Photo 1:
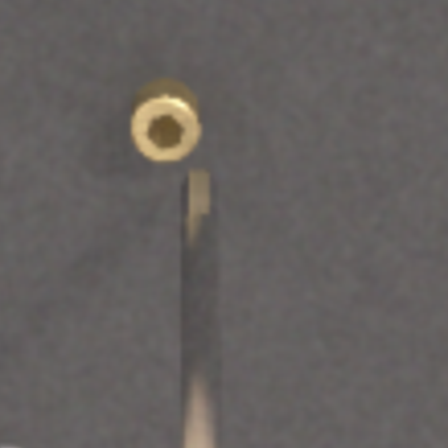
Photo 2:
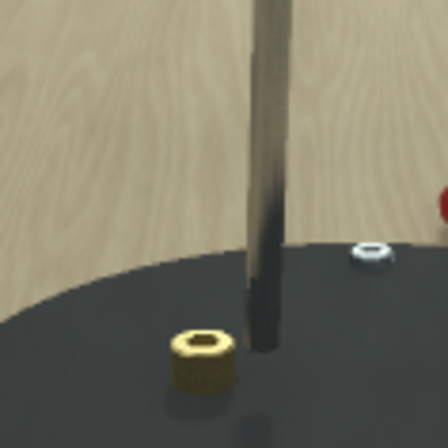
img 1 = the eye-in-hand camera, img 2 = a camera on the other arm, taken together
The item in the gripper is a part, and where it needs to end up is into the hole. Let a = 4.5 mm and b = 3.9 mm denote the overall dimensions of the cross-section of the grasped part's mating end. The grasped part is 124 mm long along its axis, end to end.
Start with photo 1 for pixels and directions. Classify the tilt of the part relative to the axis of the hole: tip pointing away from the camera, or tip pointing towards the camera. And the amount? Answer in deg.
towards, 4 degrees

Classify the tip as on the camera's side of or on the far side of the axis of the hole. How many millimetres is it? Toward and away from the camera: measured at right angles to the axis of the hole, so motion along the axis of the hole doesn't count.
far side, 6 mm

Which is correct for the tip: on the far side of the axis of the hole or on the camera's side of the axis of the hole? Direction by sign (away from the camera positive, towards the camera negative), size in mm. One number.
+6

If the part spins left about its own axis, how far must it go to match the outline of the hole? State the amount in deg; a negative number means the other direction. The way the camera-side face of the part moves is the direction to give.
+14

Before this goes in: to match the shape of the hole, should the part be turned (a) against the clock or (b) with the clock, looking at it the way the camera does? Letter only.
a

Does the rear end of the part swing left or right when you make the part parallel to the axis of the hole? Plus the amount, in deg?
0 degrees

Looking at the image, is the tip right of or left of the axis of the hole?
right

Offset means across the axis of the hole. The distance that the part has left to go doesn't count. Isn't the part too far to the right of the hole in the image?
Yes
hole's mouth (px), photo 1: x=164, y=132
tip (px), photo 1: x=199, y=184
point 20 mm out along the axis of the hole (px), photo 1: x=164, y=213
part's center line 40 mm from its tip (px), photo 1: x=201, y=383
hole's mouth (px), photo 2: x=202, y=341
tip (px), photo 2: x=261, y=345
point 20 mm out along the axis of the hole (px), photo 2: x=198, y=187
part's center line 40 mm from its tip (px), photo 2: x=271, y=30
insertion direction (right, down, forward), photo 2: [0.02, 0.91, 0.42]
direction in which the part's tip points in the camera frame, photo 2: [-0.03, 0.88, 0.47]
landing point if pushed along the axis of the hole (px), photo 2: x=261, y=348
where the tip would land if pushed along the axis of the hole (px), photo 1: x=199, y=183

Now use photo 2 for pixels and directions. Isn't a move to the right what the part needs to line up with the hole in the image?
No

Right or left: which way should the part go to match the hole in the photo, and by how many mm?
Left, 7 mm
